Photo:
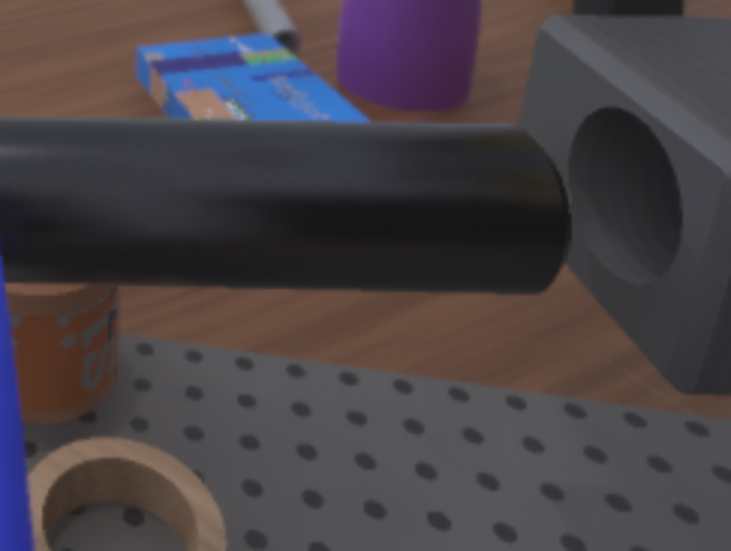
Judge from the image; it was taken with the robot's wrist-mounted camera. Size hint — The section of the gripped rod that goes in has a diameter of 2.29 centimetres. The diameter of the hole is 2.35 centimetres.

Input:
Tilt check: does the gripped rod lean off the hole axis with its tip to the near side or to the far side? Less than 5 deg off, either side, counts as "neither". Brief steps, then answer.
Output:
If it were straight, the gripped rod would be seen about 62° from end-on
It's seen about 62° from end-on
Its tail end leans 62 - 62 = 0°
Answer: neither
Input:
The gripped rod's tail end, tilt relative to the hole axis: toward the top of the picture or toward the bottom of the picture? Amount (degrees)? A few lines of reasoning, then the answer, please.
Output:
Tip at x=530, y=207
50 mm back along its center line: x=169, y=200
If it were straight, that would be at x=169, y=199
The difference has a component of 1.0 px toward the bottom of the picture
At about 7.34 px/mm, that's 1.0 / 7.34 = 0.1 mm
Its tail end leans asin(0.1 / 50) = 0° that way
Answer: 0 deg
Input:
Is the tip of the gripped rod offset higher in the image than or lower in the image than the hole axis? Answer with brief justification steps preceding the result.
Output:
Tip at x=530, y=207, hole at x=620, y=193
Gap along the axis ≈ 11.5 mm
Pushed straight in, it lands at x=615, y=209
Its miss has a component of 16.5 px toward the bottom of the picture
Scale that way ≈ 7.62 px/mm
Offset = 16.5 / 7.62 = 2.2 mm
Answer: Lower
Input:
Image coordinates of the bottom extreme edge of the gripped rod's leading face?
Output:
x=540, y=279
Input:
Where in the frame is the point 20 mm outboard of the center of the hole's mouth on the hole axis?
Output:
x=472, y=190
